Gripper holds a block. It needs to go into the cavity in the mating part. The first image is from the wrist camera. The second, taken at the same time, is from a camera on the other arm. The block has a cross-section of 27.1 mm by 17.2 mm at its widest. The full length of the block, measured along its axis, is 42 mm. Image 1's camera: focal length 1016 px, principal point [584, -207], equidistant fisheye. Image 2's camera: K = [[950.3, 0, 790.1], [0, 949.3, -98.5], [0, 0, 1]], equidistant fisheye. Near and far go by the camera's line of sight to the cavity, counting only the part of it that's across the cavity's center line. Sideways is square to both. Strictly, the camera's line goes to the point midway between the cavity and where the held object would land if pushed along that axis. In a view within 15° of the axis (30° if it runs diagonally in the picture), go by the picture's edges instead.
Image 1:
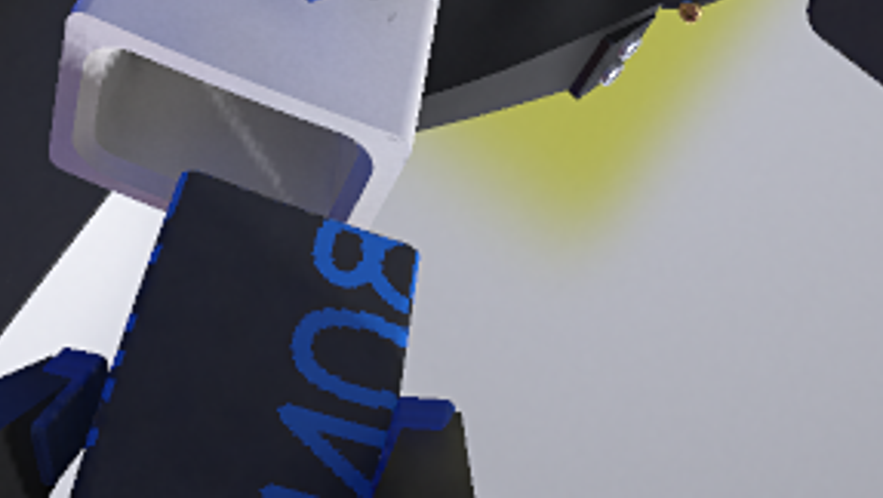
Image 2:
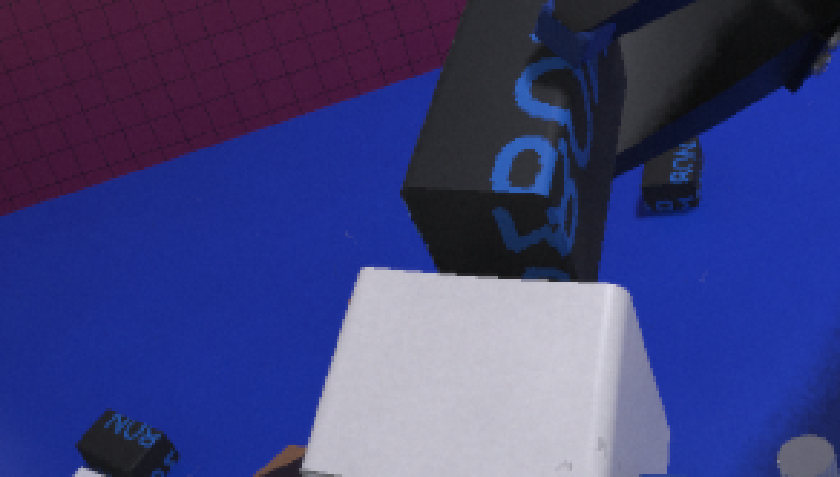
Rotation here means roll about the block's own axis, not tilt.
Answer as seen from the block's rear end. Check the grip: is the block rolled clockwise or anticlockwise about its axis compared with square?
clockwise
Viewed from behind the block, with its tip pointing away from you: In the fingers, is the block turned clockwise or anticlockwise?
clockwise
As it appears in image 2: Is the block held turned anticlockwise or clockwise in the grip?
anticlockwise
